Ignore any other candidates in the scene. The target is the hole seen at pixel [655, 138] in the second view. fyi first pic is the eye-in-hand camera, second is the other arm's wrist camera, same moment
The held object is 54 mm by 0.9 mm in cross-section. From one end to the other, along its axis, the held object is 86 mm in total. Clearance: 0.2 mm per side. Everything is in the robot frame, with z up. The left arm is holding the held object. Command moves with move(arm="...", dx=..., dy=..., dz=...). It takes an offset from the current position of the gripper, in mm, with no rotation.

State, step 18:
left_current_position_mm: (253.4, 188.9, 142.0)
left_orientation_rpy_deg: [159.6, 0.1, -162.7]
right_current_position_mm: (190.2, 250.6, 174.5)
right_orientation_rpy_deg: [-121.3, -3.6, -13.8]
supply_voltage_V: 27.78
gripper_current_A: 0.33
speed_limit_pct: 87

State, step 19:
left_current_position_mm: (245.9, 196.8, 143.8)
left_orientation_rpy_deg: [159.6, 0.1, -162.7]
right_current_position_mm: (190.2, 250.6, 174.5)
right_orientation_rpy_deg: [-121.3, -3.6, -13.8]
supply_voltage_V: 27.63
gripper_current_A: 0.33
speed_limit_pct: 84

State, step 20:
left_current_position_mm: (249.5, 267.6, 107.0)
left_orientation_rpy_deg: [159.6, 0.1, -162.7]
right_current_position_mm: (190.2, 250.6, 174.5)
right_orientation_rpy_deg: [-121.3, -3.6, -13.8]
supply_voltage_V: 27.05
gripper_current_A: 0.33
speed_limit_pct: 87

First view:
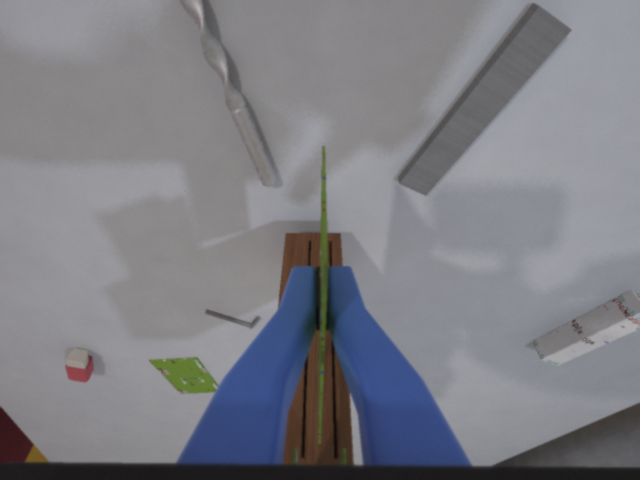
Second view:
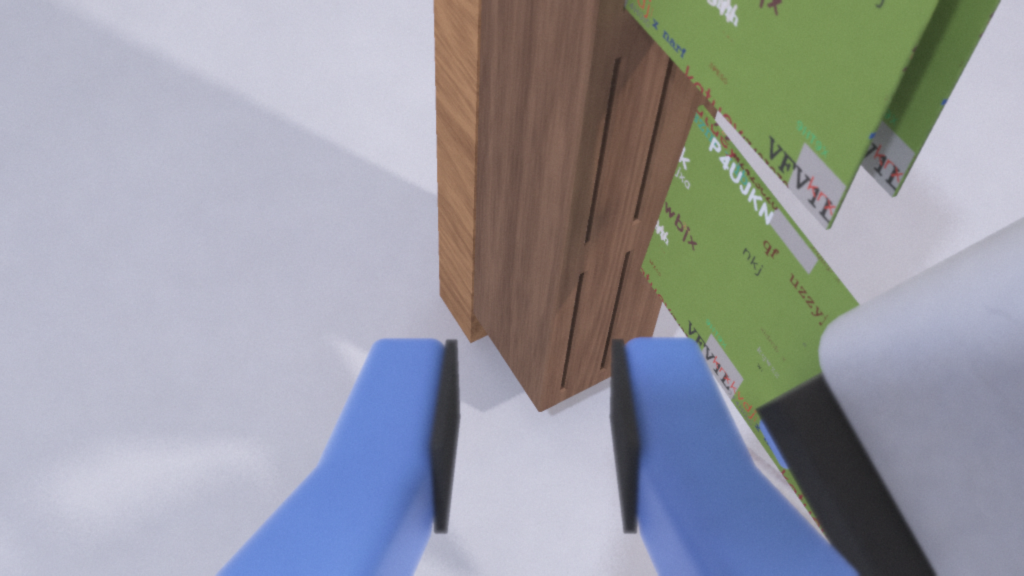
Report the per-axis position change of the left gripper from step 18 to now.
(-3.9, 78.7, -35.0)
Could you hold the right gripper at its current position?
move(arm="right", dx=0.0, dy=0.0, dz=0.0)
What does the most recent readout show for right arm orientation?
[-121.3, -3.6, -13.8]
